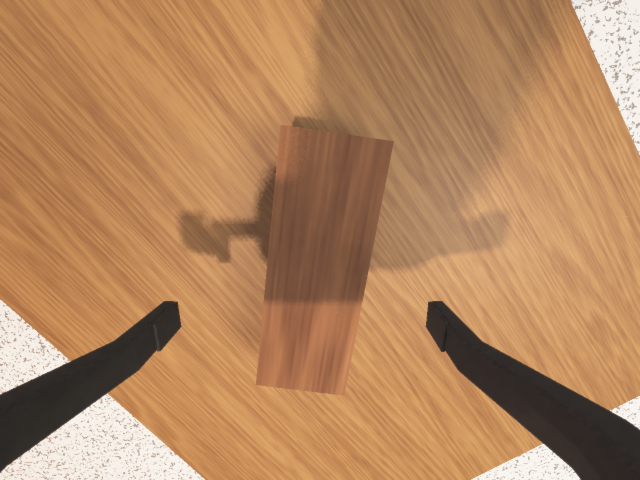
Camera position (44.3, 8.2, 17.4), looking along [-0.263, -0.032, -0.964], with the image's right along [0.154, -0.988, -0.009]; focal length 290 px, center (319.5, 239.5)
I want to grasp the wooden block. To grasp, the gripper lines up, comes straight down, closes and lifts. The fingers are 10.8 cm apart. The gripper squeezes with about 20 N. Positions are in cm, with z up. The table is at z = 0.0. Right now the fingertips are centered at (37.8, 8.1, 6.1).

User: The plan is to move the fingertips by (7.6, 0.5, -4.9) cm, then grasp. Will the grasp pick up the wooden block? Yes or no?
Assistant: Yes

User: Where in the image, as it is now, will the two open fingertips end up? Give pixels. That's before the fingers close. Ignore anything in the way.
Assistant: (217, 139) and (420, 138)
